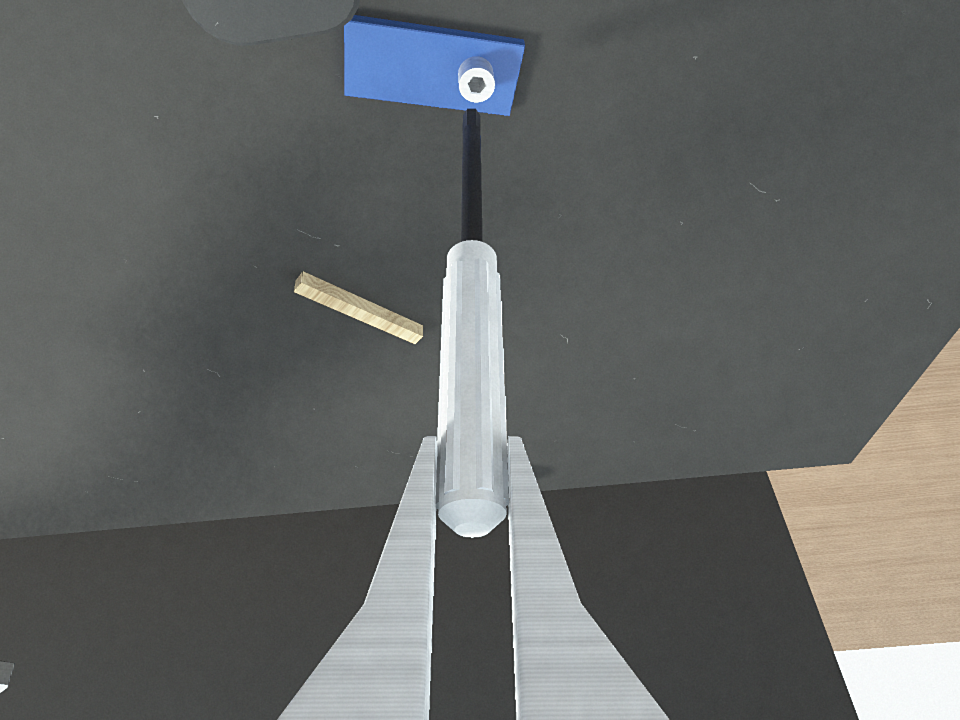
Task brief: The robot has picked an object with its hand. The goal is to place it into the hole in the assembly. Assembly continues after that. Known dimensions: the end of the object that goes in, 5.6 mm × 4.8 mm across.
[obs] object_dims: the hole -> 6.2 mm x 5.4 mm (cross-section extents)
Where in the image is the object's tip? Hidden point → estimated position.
(471, 115)
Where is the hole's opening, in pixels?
(476, 85)
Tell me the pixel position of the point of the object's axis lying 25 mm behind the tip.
(471, 160)
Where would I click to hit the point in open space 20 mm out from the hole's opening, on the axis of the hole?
(480, 118)
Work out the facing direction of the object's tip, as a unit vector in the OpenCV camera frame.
[-0.01, -0.78, 0.63]
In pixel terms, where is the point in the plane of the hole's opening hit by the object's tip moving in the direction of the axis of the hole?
(469, 88)
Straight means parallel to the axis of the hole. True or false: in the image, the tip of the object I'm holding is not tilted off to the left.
True
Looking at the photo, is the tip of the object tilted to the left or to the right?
To the right.
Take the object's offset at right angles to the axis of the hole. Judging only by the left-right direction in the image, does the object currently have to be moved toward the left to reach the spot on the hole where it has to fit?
No
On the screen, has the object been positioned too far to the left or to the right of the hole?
It has been positioned too far to the left.
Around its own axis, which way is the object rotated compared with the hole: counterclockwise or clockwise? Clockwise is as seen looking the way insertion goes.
counterclockwise
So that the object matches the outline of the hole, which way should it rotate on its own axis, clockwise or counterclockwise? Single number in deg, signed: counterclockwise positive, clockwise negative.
-9
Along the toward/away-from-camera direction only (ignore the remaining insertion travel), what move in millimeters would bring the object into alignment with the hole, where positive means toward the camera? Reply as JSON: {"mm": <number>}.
{"mm": 0.7}
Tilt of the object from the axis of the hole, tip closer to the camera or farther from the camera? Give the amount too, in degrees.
1 deg farther
